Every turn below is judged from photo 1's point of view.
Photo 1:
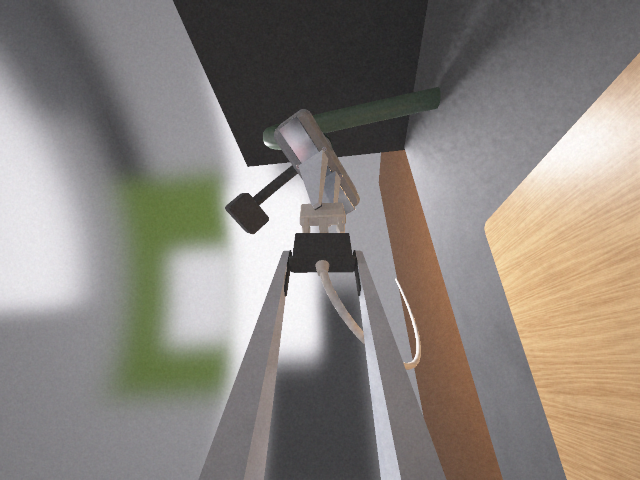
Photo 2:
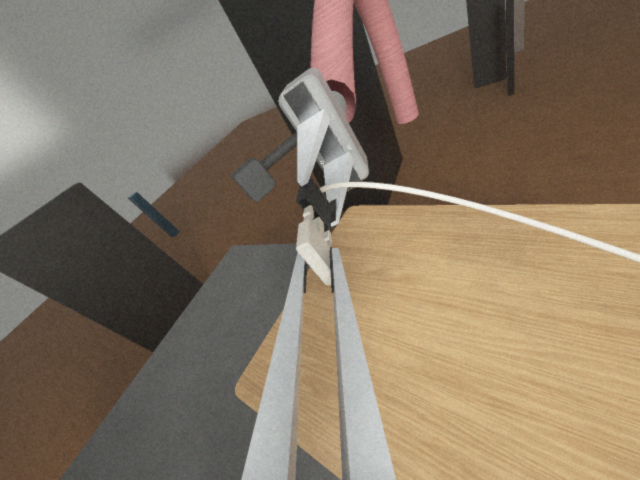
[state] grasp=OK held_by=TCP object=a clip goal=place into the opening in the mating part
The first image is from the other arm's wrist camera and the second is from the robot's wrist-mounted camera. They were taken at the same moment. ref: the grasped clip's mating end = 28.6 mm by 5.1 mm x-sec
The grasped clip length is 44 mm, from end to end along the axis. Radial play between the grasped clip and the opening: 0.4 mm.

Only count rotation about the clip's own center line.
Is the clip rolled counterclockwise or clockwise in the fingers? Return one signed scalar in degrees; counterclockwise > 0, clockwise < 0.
-31
